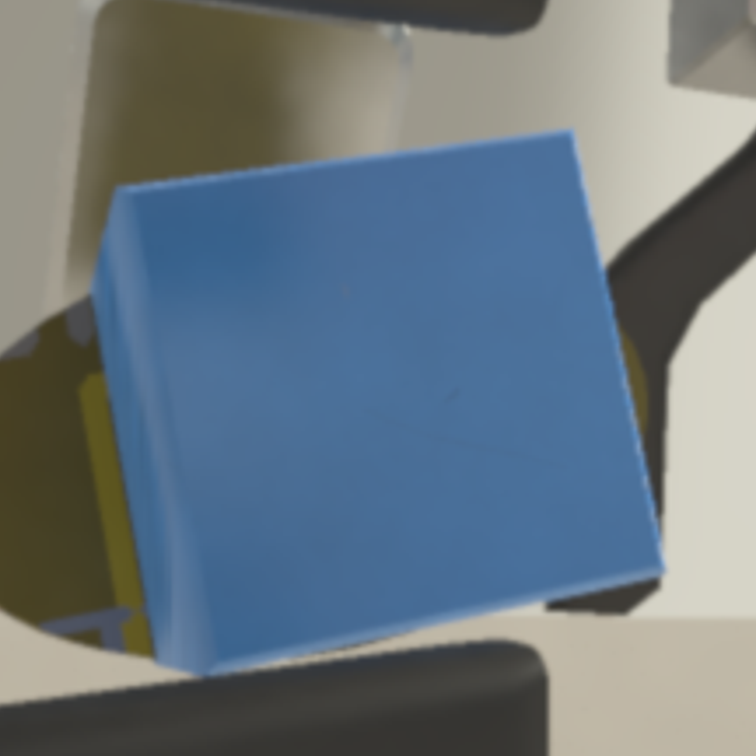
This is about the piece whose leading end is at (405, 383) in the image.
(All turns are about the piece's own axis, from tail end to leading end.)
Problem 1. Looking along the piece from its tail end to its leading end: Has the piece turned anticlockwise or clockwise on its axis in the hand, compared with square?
Clockwise

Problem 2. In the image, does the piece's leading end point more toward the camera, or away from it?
Toward
